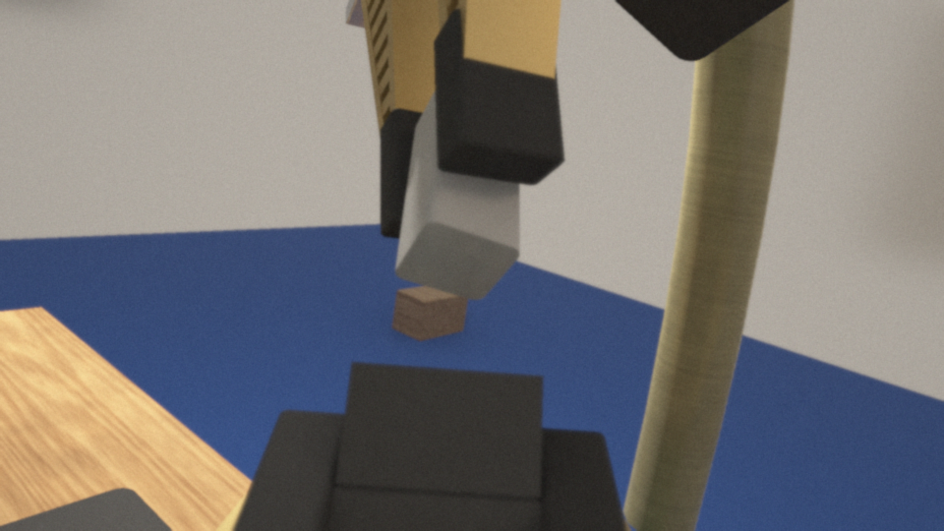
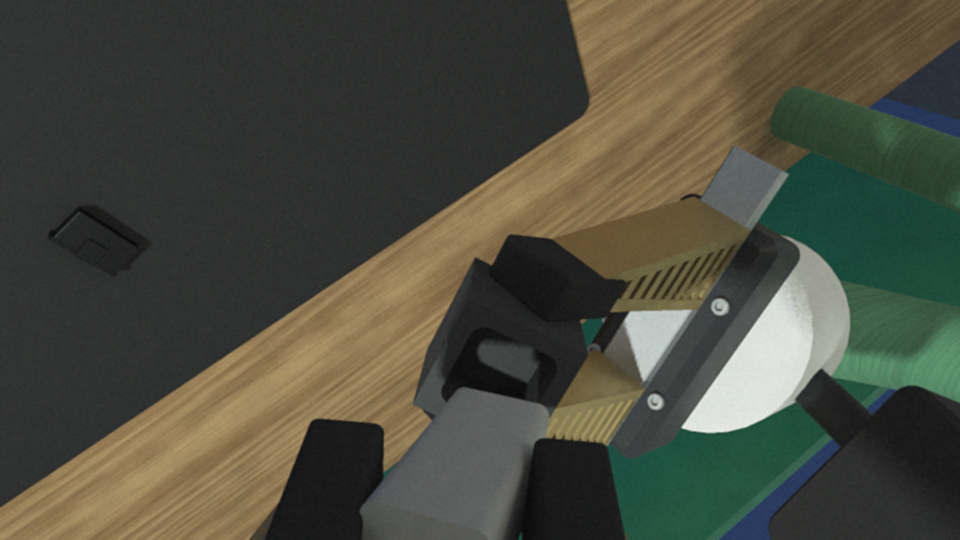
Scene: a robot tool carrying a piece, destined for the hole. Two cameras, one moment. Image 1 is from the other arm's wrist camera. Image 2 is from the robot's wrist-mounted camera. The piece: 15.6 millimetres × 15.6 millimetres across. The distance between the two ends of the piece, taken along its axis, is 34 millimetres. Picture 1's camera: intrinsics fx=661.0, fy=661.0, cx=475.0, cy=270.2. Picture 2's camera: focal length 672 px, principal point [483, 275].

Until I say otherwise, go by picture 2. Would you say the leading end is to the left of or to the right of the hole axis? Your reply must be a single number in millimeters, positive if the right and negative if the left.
0.0

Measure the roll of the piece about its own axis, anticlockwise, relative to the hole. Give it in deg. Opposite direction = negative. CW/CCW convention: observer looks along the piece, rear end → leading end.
21

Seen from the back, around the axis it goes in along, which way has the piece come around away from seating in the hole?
Counterclockwise

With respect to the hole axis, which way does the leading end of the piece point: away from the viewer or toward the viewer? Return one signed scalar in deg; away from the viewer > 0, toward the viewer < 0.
6

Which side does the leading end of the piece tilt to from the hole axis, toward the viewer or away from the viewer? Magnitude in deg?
6° away
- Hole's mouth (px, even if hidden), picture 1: [446, 387]
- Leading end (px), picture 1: [456, 264]
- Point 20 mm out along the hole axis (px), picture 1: [456, 259]
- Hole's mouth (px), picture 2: [498, 380]
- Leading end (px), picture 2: [496, 440]
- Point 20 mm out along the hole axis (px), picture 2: [496, 442]
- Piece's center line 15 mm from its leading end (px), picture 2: [468, 488]
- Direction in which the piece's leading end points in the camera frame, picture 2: [0.28, -0.22, 0.93]
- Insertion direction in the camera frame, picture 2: [0.04, -0.35, 0.94]
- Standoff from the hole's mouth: 19.3 mm
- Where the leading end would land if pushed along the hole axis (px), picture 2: [498, 380]
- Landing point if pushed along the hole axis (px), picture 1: [446, 387]

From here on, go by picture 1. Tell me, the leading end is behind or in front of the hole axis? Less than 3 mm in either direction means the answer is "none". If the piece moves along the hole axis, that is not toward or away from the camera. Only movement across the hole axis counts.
none
